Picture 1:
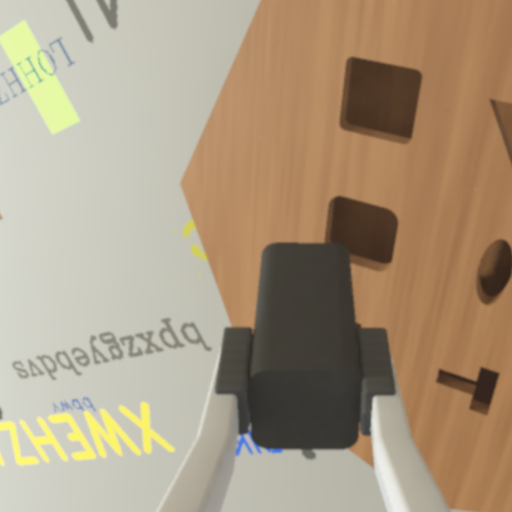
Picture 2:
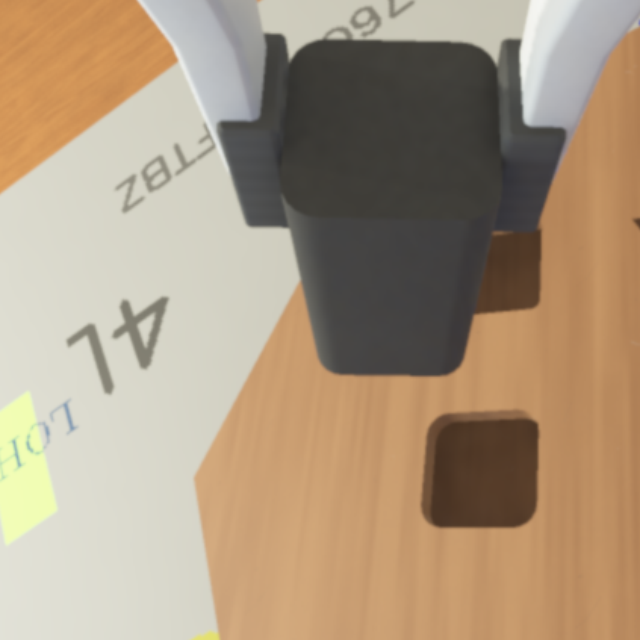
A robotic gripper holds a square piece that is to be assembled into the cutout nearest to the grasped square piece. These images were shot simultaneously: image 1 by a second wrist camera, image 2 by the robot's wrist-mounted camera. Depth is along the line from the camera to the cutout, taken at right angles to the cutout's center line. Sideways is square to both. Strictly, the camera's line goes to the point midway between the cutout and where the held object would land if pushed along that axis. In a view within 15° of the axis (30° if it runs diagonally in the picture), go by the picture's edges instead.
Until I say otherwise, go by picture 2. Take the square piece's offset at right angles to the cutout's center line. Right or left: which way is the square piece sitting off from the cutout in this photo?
right

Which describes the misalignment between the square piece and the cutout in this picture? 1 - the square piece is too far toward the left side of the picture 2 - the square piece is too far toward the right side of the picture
2

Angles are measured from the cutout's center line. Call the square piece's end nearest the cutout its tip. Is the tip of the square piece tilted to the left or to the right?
The tip is tilted to the left.

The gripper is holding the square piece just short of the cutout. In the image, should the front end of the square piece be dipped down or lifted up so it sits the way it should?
down

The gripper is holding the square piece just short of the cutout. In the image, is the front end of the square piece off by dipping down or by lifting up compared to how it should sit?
up

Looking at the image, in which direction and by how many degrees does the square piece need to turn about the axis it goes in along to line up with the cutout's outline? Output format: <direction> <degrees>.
clockwise 4

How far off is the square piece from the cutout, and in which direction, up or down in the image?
11 mm up
